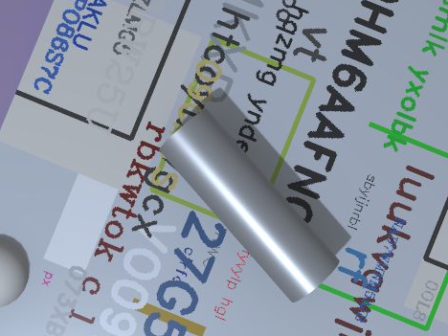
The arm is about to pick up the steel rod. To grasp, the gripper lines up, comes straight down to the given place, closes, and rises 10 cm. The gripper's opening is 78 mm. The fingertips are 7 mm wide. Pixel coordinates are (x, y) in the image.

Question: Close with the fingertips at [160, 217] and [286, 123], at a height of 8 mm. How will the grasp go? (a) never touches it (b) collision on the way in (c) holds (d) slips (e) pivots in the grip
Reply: c
